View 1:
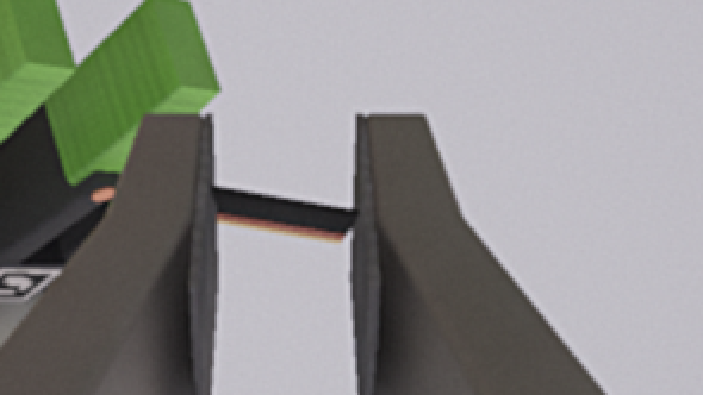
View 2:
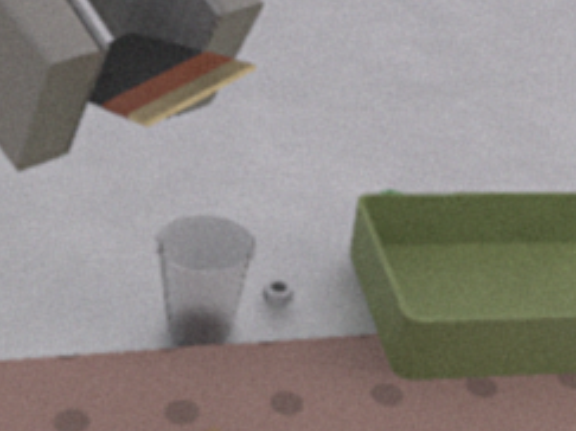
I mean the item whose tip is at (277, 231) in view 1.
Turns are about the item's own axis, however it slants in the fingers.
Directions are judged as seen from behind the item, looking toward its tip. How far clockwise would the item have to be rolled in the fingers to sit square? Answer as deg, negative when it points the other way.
-10
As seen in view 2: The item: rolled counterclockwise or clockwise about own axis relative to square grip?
counterclockwise
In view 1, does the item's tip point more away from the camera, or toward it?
away
